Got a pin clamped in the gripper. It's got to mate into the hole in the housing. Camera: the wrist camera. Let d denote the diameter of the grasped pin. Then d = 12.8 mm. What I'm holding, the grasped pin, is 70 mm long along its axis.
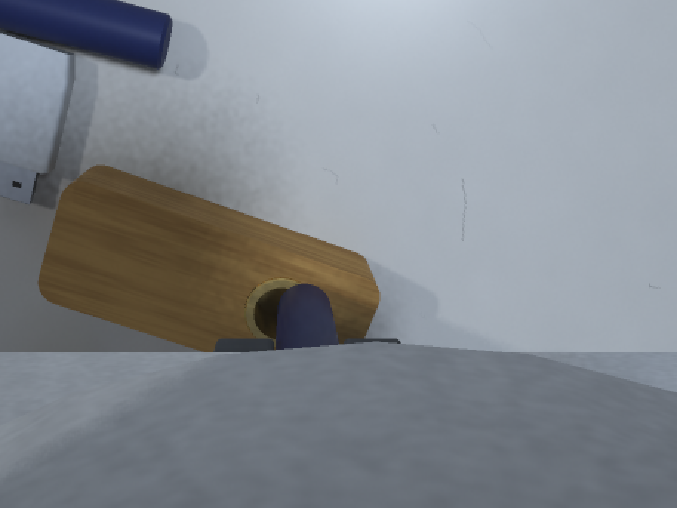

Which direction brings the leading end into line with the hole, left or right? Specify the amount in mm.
6 mm left

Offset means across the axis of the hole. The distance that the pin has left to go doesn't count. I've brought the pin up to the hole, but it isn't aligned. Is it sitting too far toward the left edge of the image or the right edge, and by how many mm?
The right edge, 6 mm

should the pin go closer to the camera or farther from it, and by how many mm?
farther from the camera, 1 mm

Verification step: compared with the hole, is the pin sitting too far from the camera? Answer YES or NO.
NO

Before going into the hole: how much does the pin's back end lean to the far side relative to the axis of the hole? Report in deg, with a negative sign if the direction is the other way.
-6

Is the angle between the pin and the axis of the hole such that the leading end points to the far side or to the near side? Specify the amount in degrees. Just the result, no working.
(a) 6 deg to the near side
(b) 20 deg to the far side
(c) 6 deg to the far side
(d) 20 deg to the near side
c

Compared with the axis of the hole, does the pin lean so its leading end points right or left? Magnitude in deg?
1 deg right
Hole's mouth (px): [281, 314]
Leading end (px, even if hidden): [304, 309]
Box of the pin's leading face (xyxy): [281, 286, 327, 331]
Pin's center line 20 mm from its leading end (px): [306, 330]
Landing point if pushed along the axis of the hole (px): [304, 308]
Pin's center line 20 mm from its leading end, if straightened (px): [307, 339]
